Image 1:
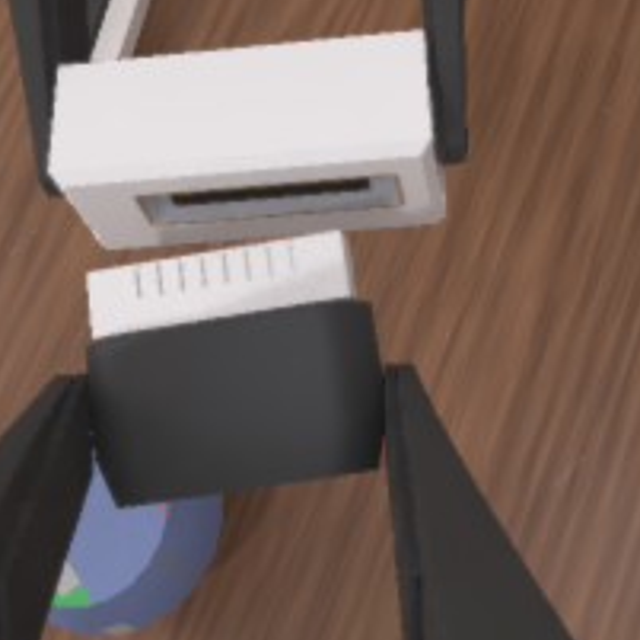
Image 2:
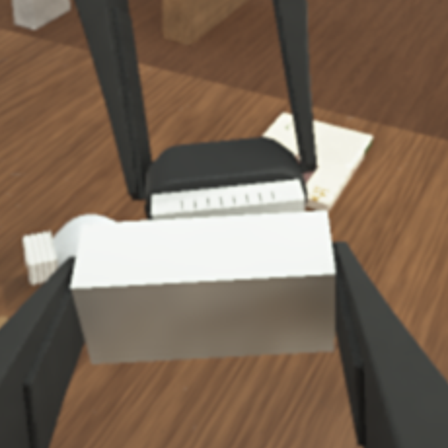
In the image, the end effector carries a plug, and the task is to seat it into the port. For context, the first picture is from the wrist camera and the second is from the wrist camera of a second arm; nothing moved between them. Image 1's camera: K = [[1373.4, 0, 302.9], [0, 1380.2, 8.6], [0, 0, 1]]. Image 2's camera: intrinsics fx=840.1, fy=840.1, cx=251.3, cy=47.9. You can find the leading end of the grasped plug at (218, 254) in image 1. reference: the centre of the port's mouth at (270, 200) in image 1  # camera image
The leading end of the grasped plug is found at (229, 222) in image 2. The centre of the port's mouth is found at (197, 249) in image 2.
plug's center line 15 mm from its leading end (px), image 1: (234, 382)
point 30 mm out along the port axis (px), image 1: (270, 450)
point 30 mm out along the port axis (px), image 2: (201, 146)
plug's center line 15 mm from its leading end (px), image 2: (224, 187)
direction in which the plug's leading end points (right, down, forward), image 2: [0.10, 0.32, -0.94]
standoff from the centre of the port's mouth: 6.5 mm
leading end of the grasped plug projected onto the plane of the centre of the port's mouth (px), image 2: (229, 247)
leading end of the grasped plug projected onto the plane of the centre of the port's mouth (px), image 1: (220, 205)

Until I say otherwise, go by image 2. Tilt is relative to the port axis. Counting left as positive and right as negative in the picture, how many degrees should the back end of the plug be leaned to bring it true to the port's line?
-4°

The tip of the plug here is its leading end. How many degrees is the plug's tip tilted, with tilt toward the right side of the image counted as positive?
4°

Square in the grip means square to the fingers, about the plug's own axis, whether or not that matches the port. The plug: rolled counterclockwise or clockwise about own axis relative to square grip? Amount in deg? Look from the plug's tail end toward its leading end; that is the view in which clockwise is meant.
counterclockwise, 7 degrees

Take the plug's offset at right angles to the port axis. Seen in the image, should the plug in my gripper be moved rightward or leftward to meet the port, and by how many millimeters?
Leftward, 6.3 mm

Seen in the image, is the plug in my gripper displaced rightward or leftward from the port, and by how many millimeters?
Rightward, 6.3 mm

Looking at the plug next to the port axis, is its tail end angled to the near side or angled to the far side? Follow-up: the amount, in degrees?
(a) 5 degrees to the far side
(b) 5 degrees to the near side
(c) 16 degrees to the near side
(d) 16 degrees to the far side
d

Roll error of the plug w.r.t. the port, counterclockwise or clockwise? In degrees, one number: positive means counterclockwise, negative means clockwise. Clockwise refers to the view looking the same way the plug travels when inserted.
0

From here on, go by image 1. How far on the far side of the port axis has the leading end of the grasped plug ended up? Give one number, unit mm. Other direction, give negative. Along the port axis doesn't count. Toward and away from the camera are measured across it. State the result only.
1.4

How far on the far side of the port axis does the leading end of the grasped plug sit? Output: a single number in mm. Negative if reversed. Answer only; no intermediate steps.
1.4

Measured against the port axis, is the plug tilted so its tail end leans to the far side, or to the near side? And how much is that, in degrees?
far side, 15 degrees
